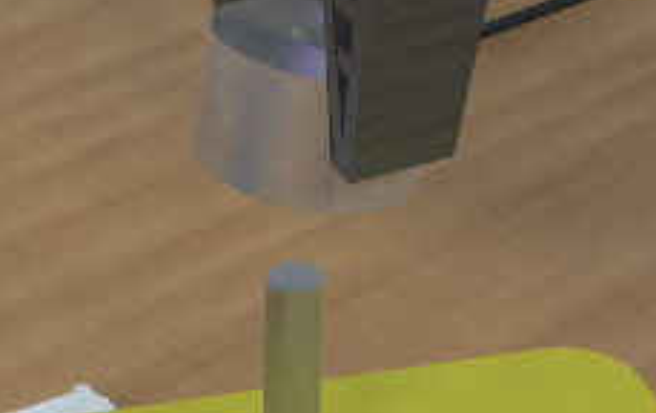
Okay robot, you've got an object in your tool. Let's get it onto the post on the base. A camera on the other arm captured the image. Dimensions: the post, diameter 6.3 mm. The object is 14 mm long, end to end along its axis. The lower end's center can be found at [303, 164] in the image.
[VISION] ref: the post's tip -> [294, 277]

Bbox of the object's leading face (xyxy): [190, 117, 418, 215]
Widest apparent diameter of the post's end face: 59 px
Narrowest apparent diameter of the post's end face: 30 px
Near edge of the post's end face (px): [294, 292]
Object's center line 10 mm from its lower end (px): [320, 76]
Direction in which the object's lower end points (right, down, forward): [-0.16, 0.88, 0.46]
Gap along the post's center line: 11 mm
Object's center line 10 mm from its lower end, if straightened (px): [305, 78]
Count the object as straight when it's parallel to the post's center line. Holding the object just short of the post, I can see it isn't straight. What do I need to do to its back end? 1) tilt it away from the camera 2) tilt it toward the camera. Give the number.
2
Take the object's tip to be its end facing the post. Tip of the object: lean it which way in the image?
Right
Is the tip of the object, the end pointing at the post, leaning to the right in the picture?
No
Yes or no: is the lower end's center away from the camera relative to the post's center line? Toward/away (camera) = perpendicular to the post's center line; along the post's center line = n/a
Yes
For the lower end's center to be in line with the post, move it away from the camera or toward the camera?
Toward
